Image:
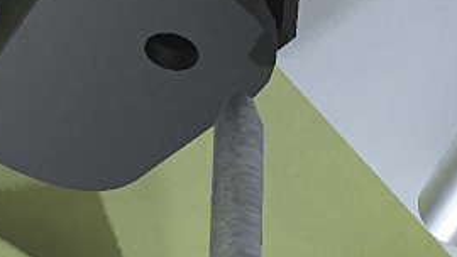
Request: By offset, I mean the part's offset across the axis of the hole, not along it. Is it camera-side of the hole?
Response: No.
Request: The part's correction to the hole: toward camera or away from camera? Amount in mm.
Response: Toward camera, 1.8 mm.
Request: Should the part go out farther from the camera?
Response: No
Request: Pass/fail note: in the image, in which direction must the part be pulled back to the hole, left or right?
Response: Left
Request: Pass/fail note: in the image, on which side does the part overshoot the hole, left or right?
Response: Right
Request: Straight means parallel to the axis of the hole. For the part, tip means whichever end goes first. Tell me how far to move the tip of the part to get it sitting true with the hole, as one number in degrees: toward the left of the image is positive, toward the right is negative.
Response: -4°
